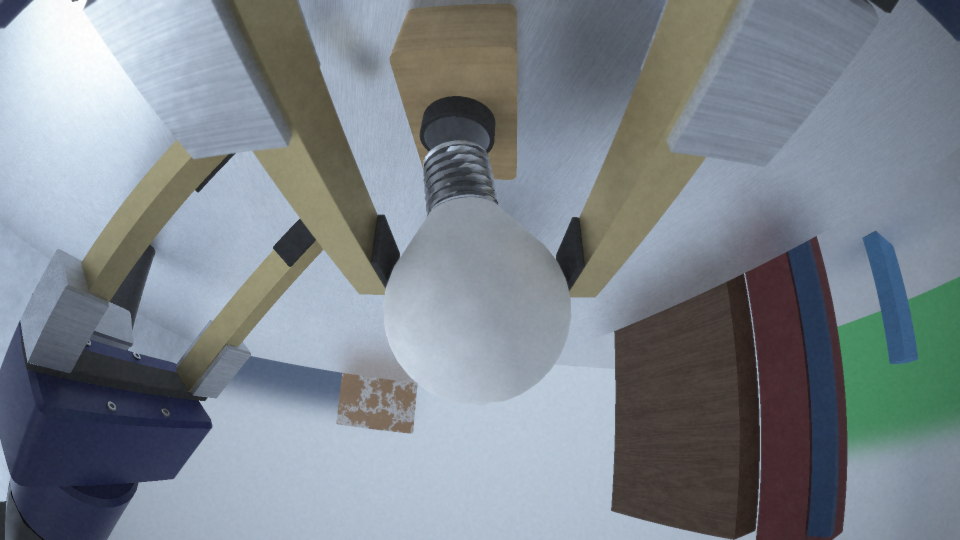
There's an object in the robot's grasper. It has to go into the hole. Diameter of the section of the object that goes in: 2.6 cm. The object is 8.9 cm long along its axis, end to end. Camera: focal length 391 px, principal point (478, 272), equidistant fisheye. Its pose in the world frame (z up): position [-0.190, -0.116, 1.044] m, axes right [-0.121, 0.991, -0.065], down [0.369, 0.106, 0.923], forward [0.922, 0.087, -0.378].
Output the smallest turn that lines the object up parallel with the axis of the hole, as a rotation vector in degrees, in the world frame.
[12, 2, 0]

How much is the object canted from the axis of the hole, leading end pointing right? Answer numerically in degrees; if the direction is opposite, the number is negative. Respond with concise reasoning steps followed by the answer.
Leading end at (455, 161)
50 mm back along its center line: (473, 282)
If it were straight, that would be at (441, 283)
The difference has a component of 31.0 px right
At about 3.11 px/mm, that's 31.0 / 3.11 = 10.0 mm
Its tail end leans asin(10.0 / 50) = 12° that way, so its leading end points left
Answer: -12

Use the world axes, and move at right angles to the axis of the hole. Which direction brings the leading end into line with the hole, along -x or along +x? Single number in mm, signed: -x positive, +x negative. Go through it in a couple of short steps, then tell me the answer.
Move right ≈ -0.7 mm, along [0.01, 1.00, 0.00]
Move farther from the camera ≈ 3.4 mm, along [1.00, -0.01, 0.00]
x: -0.7 × 0.01 + 3.4 × 1.0 = 3.4 mm
Answer: -3.4

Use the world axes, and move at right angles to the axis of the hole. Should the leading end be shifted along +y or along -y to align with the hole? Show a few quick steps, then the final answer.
Move right ≈ -0.7 mm, along [0.01, 1.00, 0.00]
Move farther from the camera ≈ 3.4 mm, along [1.00, -0.01, 0.00]
y: -0.7 × 1.0 + 3.4 × -0.01 = -0.7 mm
Answer: -y

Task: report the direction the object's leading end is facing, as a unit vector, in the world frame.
[0.03, -0.20, -0.98]

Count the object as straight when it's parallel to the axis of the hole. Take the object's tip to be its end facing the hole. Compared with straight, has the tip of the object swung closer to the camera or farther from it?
farther

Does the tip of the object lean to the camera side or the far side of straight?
It leans to the far side, by 2°.

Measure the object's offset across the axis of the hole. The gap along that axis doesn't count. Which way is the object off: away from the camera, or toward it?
toward

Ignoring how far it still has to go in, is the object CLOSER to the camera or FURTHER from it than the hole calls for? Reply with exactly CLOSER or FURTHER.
CLOSER

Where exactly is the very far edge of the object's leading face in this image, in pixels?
(453, 179)

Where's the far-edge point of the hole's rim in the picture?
(454, 159)

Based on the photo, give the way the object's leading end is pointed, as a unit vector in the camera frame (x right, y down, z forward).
[-0.14, -0.91, 0.38]

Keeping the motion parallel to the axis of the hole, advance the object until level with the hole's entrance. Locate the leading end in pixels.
(459, 134)
